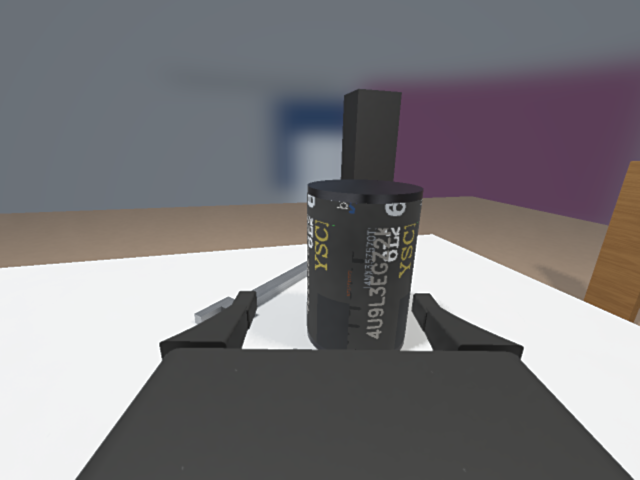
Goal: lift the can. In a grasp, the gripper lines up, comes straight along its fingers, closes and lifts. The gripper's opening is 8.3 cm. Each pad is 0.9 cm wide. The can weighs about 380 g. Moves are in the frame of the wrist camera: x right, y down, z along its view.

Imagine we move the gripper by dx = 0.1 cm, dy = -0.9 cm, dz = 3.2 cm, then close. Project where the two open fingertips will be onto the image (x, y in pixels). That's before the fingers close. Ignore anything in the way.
(270, 276) and (398, 278)

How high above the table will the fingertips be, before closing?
5.4 cm

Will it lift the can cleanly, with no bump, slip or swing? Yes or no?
No

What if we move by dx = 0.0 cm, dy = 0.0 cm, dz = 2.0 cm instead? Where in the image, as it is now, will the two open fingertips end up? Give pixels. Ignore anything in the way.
(263, 293) and (400, 295)

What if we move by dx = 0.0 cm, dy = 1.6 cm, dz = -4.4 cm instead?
(232, 367) and (448, 369)

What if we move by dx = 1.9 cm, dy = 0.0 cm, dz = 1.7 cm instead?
(295, 294) and (434, 296)

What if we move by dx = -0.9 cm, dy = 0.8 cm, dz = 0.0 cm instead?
(240, 315) and (395, 317)

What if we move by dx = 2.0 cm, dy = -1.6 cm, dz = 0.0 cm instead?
(294, 269) and (448, 272)

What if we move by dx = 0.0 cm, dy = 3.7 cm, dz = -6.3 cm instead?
(214, 459) and (474, 460)

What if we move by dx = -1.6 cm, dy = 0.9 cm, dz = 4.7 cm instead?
(248, 298) and (367, 300)
